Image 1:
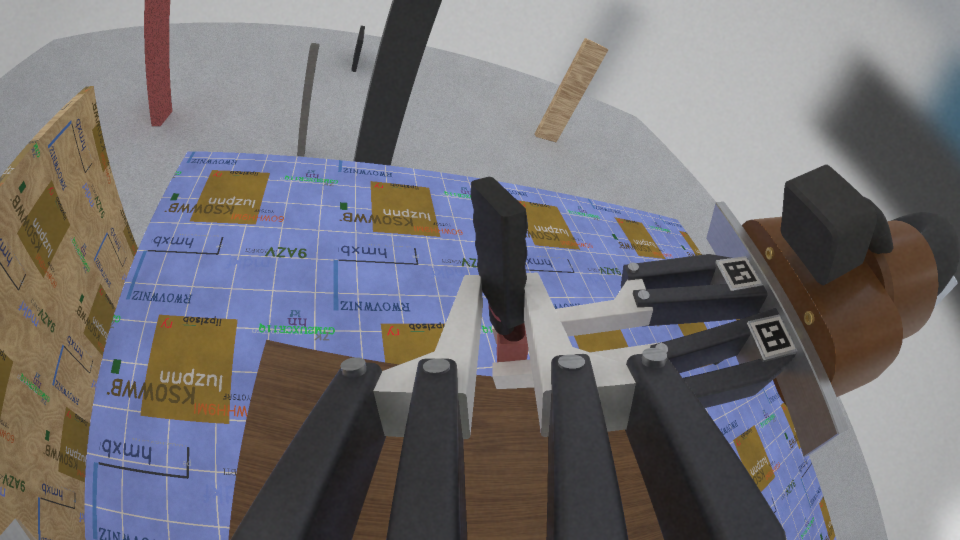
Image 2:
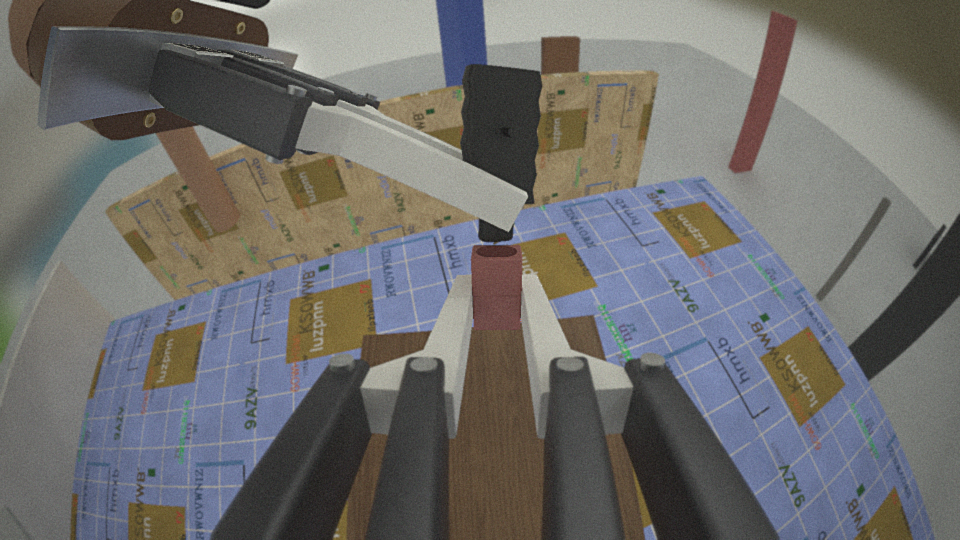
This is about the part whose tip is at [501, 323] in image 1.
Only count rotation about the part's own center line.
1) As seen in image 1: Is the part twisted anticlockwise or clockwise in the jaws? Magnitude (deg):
24.3° anticlockwise

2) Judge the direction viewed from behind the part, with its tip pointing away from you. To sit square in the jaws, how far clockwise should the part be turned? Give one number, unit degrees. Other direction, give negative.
24.3
